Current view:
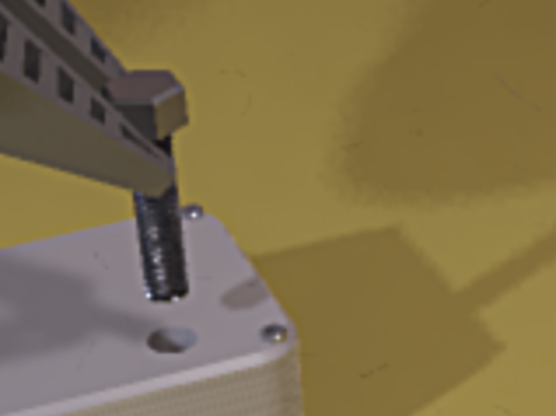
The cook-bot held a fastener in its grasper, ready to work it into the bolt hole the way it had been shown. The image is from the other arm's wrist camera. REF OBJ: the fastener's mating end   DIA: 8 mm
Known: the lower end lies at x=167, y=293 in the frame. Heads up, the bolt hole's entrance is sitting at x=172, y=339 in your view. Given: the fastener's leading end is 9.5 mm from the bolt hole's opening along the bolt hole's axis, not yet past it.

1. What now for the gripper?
It's lined up and straight, so slide it straight in.
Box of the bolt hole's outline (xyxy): [147, 326, 197, 353]
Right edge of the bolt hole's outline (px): x=197, y=336
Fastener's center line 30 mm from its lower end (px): x=148, y=137
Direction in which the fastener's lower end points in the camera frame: [0.10, 0.79, 0.60]
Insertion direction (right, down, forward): [0.10, 0.80, 0.60]
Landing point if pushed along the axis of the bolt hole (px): x=173, y=338
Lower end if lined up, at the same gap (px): x=166, y=294
